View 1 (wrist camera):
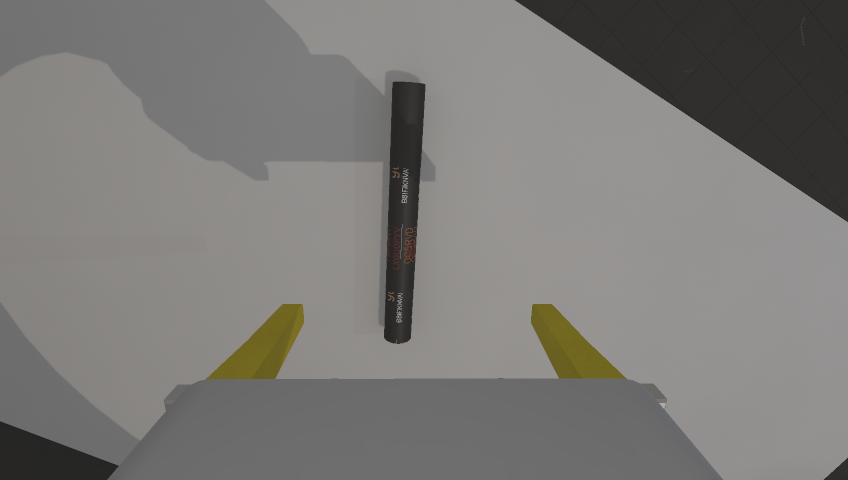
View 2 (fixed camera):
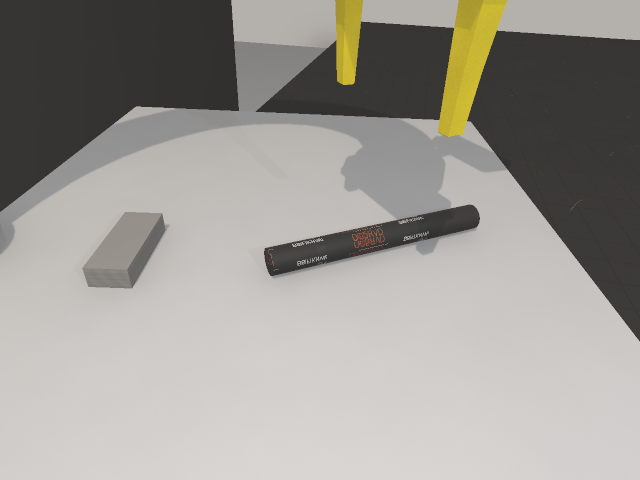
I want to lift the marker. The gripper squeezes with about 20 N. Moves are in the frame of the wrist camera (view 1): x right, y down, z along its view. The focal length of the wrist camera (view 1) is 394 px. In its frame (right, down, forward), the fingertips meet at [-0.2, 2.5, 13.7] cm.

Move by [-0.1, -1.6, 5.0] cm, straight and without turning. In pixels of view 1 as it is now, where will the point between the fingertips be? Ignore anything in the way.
[418, 260]

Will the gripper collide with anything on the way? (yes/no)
no
